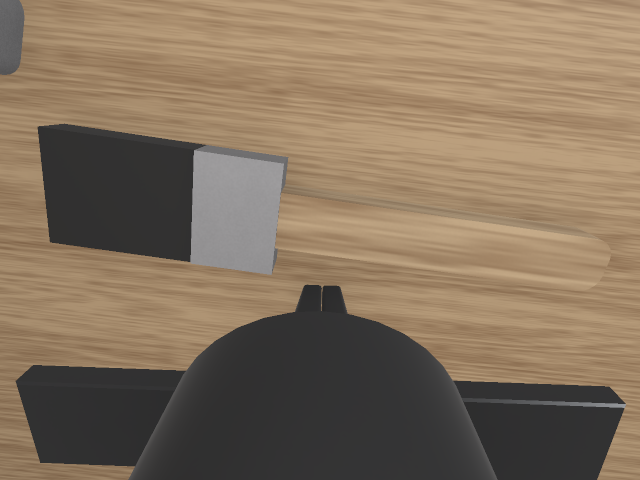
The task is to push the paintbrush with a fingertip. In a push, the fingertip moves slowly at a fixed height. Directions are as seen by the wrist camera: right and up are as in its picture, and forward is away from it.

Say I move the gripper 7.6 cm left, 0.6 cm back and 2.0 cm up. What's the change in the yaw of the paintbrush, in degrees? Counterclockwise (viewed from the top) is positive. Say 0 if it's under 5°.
0

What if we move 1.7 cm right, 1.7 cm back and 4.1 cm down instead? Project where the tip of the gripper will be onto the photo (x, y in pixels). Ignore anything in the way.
[375, 437]
